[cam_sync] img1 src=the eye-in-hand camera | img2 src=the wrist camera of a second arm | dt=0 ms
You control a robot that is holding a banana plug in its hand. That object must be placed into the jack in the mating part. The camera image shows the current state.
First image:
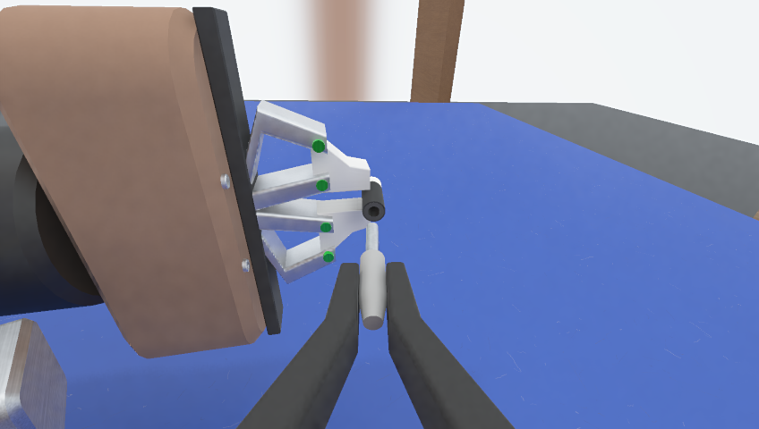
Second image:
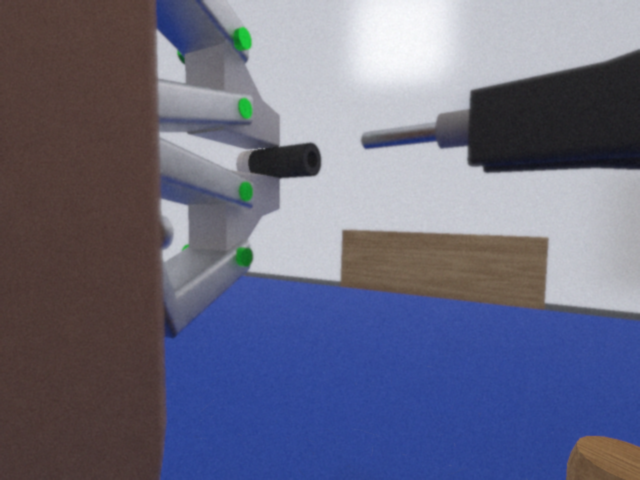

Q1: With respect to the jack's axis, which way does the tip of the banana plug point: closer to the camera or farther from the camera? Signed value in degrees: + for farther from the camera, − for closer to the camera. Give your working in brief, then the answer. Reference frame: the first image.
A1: Tip at [372, 226]
30 mm back along its center line: [372, 288]
If it were straight, that would be at [377, 287]
The difference has a component of 0.3 px farther from the camera
At about 3.02 px/mm, that's 0.3 / 3.02 = 0.1 mm
Its rear end leans asin(0.1 / 30) = 0° that way
So: 0

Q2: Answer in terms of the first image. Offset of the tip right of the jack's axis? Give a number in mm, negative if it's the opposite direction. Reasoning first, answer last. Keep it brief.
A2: Tip at [372, 226], jack at [373, 211]
Gap along the axis ≈ 15.6 mm
Pushed straight in, it lands at [370, 205]
Its miss has a component of 2.8 px left
Scale that way ≈ 2.66 px/mm
Offset = 2.8 / 2.66 = 1.1 mm
So: -1.1

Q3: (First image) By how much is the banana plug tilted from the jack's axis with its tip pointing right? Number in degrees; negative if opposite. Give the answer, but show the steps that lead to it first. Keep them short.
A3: Tip at [372, 226]
30 mm back along its center line: [372, 288]
If it were straight, that would be at [377, 287]
The difference has a component of 4.3 px left
At about 3.96 px/mm, that's 4.3 / 3.96 = 1.1 mm
Its rear end leans asin(1.1 / 30) = 2° that way, so its tip points right
So: +2

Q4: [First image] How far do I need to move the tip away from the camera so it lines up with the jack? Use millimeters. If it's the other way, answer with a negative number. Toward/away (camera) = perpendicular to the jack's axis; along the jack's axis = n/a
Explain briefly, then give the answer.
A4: The first image: tip at [372, 226], jack at [373, 211]
The second image: tip at [363, 141], jack at [312, 159]
Let g be the gap along the axis, d the offset away from the first image's camera, and s the offset to the right in the first image
s ≈ -1.1 mm
In the first image it looks 4.9 mm out along the axis: 0.48 g + 0.88 d + 0.01 s = 4.9
In the second image it looks 12.4 mm out along the axis: 0.82 g - 0.07 d + 0.57 s = 12.4
Solving: g = 15.6 mm, d = -2.9 mm
So: +2.9
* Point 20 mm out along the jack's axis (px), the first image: [376, 240]
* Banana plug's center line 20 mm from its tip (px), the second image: [451, 130]
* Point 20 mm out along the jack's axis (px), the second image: [382, 152]
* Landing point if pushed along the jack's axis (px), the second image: [309, 147]
